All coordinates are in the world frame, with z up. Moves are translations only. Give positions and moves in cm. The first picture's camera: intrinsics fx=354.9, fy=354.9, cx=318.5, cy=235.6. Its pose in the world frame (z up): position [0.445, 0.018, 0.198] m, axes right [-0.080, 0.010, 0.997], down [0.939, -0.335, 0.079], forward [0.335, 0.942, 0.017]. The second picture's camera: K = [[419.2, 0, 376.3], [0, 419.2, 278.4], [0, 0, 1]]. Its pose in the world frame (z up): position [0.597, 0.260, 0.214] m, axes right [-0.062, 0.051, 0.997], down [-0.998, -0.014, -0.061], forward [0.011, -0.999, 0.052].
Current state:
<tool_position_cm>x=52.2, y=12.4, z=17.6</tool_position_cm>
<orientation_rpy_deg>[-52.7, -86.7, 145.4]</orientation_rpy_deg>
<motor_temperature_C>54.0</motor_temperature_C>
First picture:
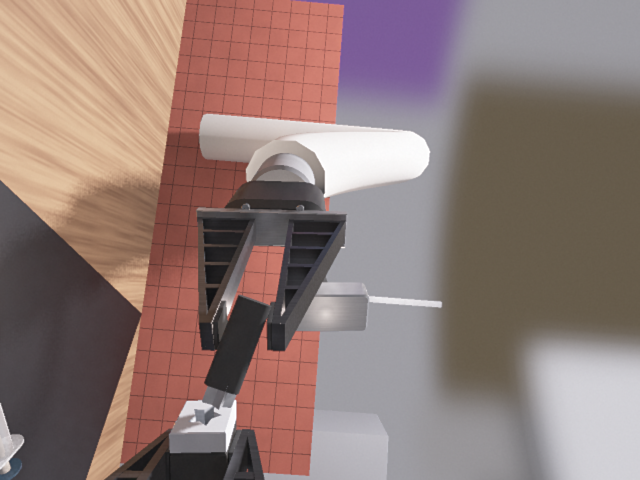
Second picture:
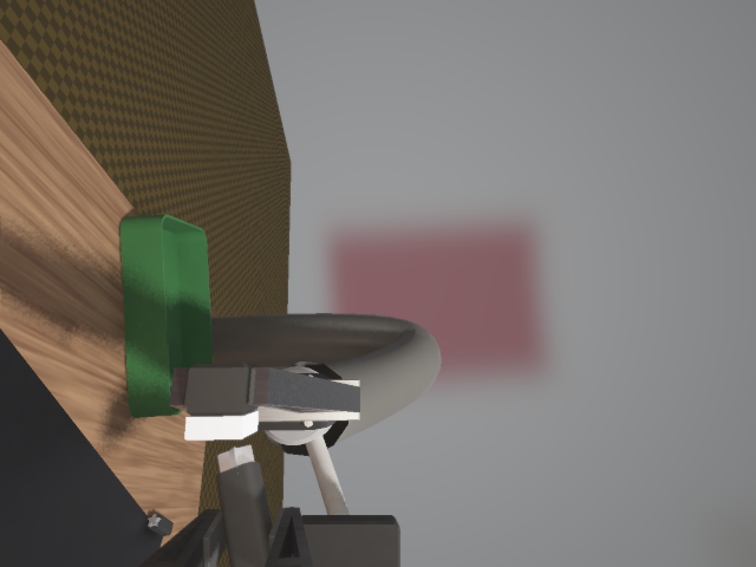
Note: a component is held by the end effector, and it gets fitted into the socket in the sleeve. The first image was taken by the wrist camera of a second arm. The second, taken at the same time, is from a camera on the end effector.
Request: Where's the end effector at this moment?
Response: x=52.2, y=12.4, z=17.6
